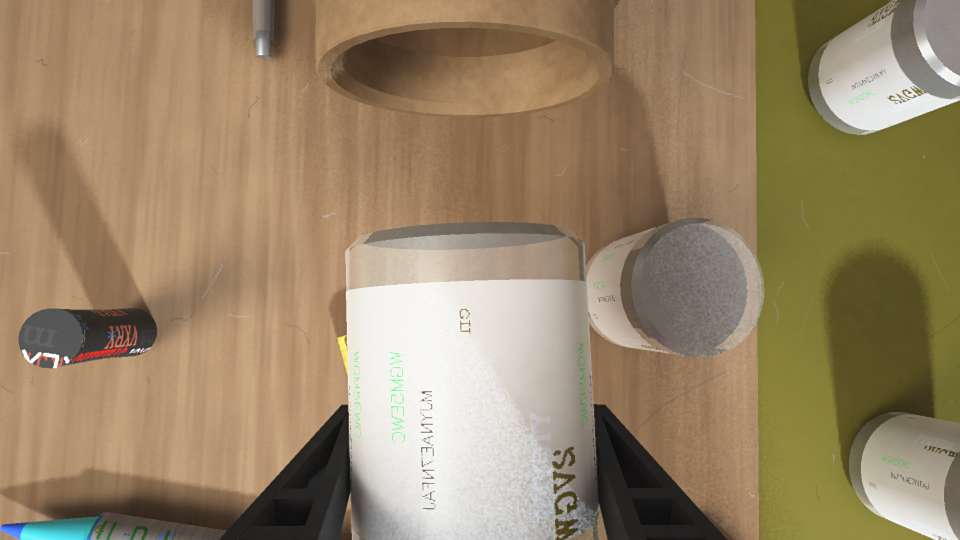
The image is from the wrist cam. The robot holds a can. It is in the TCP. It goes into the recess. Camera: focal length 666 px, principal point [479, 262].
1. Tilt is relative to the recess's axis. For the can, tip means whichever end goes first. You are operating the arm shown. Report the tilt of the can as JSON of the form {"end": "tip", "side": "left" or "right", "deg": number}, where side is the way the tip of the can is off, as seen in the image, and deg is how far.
{"end": "tip", "side": "left", "deg": 2}
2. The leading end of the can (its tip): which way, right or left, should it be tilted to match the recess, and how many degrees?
Right, 2°
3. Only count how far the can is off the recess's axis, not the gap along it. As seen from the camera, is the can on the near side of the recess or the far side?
near
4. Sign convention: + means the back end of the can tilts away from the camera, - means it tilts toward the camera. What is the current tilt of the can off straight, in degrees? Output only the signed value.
-2
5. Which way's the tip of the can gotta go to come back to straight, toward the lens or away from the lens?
Toward
